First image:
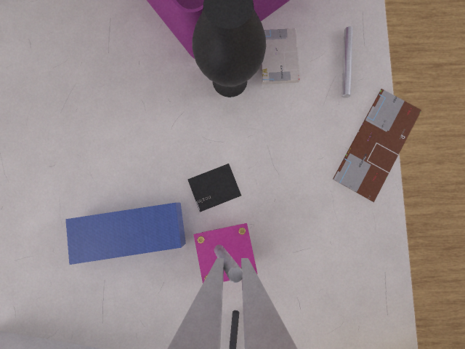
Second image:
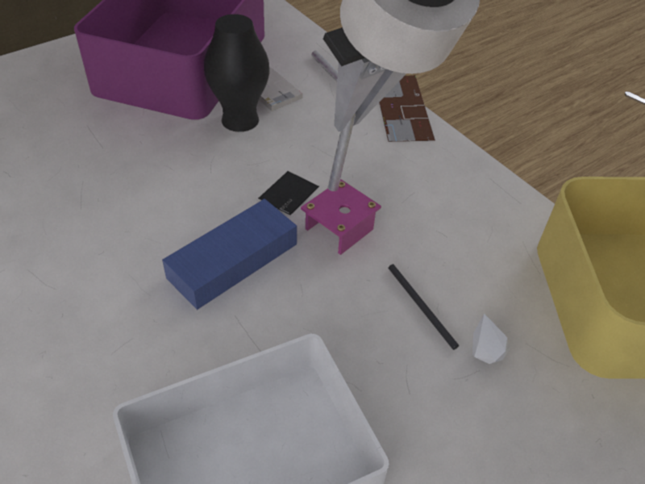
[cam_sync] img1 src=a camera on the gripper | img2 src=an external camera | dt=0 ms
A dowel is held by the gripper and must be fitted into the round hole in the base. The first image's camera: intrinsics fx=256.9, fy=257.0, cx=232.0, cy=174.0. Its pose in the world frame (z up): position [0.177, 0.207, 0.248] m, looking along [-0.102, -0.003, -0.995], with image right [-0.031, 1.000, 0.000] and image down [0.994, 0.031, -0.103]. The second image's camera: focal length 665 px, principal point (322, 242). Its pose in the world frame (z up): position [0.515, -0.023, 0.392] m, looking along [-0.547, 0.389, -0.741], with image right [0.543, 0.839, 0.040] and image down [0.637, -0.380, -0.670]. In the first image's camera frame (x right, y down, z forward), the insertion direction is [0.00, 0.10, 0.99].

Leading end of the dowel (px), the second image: (332, 188)
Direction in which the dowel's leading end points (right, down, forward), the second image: [-0.17, 0.73, 0.66]
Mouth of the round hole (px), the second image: (345, 208)
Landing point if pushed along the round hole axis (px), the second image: (331, 203)
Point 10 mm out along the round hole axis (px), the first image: (226, 261)
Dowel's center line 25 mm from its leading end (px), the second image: (338, 161)

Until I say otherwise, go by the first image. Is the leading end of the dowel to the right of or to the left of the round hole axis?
Left

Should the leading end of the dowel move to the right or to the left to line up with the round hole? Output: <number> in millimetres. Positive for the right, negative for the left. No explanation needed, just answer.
5
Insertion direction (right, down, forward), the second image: [-0.04, 0.67, 0.74]

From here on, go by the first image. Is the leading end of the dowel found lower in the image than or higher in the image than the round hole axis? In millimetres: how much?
11 mm higher

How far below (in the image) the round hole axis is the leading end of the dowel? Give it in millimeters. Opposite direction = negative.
-11
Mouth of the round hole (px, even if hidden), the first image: (226, 259)
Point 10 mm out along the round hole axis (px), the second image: (345, 199)

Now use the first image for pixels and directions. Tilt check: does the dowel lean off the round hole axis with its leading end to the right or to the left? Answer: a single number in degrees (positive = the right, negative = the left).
-9.8

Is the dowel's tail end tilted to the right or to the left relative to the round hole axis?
Right
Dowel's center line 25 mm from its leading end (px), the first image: (223, 256)
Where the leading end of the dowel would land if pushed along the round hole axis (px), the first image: (220, 246)
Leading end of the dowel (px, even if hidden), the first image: (219, 249)

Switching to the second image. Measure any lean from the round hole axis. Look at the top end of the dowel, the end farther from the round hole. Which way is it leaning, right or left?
Right

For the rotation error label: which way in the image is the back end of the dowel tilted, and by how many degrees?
Right, 7.3°
